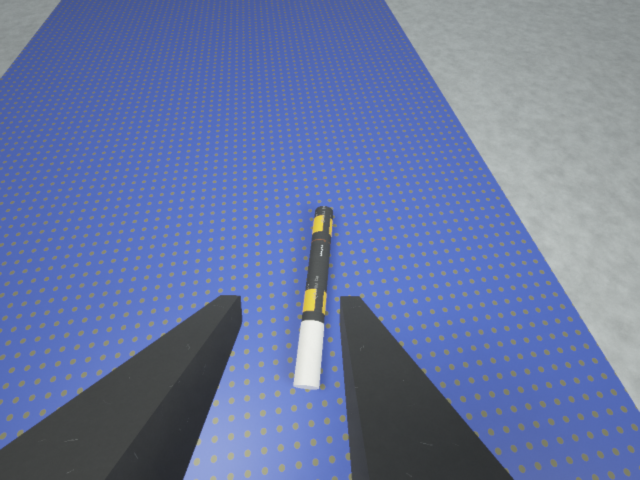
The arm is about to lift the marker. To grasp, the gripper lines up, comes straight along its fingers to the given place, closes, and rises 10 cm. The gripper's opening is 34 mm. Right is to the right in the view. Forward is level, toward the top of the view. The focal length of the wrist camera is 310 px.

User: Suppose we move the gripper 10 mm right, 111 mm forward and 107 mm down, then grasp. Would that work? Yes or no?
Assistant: Yes
